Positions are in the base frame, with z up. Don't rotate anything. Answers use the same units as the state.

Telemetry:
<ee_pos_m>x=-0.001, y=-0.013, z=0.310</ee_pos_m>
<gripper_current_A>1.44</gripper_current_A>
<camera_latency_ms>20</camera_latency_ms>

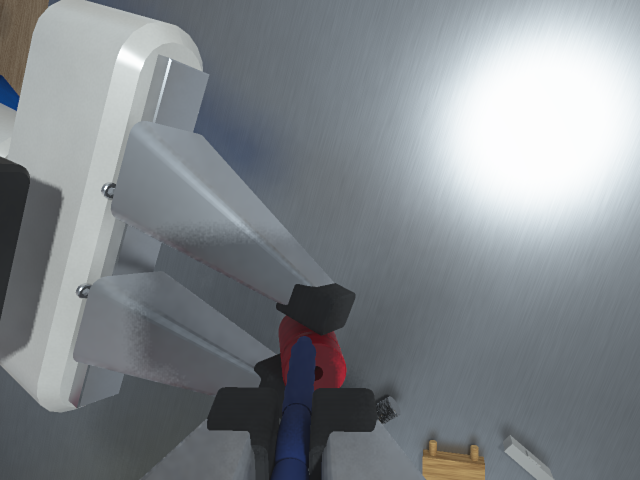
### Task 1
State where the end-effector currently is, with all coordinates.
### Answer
x=-0.001, y=-0.013, z=0.310
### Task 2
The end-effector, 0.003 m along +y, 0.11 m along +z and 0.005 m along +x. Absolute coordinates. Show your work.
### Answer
Now at x=-0.001, y=-0.013, z=0.310
Move by x=0.005, y=0.003, z=0.110
x: -0.001 + 0.005 = 0.004
y: -0.013 + 0.003 = -0.010
z: 0.310 + 0.110 = 0.420
Answer: x=0.004, y=-0.010, z=0.420
